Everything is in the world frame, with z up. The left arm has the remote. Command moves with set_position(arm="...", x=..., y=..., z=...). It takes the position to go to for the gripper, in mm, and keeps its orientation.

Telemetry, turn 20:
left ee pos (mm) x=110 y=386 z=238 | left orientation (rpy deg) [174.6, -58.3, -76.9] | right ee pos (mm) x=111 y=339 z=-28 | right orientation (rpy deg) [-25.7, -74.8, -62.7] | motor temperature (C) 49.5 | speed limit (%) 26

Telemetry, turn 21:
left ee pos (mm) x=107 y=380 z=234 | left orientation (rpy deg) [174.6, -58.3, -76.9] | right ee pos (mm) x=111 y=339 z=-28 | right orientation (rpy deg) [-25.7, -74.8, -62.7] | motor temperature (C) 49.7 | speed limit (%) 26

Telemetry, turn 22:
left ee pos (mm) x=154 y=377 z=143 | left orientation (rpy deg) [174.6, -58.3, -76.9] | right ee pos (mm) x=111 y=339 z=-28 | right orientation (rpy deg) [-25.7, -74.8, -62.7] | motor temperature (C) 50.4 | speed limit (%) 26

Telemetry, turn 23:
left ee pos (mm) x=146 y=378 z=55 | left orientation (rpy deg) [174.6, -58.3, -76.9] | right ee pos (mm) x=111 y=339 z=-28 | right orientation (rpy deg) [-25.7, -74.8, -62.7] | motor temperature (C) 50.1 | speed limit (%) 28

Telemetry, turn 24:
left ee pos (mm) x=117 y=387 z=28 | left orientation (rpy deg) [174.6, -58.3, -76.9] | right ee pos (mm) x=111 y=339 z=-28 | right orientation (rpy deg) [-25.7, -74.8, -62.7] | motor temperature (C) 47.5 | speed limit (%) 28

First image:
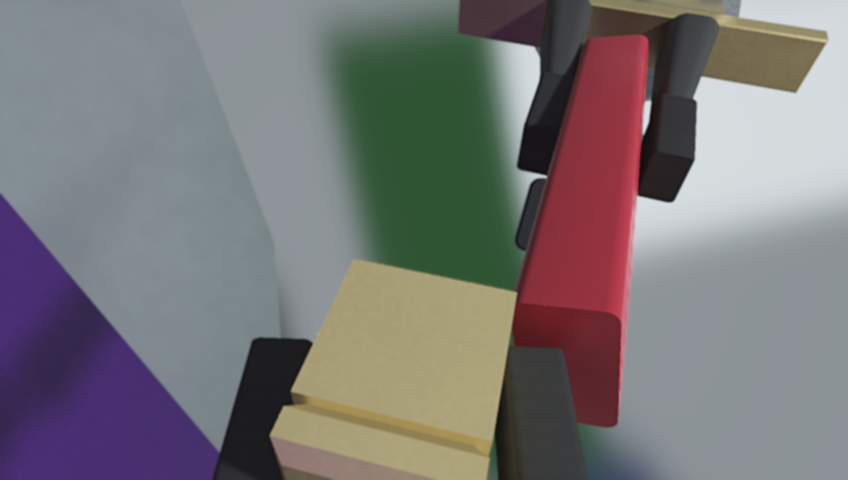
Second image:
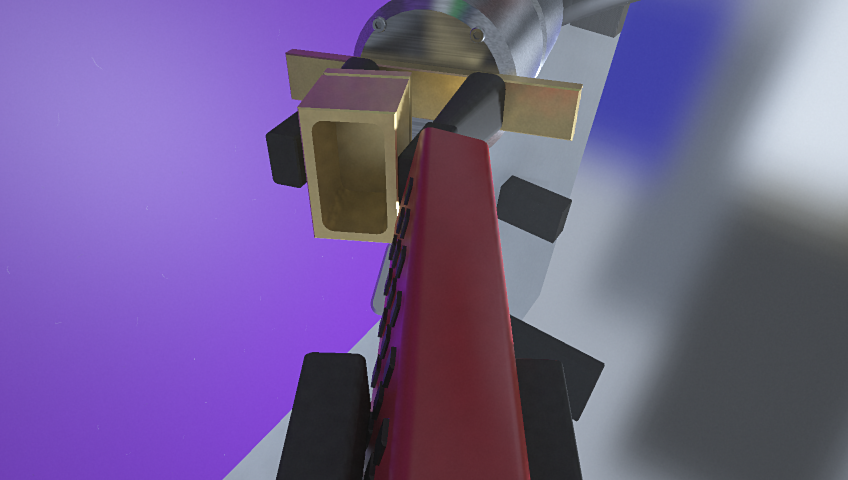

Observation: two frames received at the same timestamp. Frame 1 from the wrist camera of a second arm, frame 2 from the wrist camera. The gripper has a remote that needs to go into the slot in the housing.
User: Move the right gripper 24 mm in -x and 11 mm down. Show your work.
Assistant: Now at x=111 y=339 z=-28
Move by x=-24 y=0 z=-11
x: 111 - 24 = 87
y: 339 + 0 = 339
z: -28 - 11 = -39
Final answer: set_position(arm="right", x=87, y=339, z=-39)
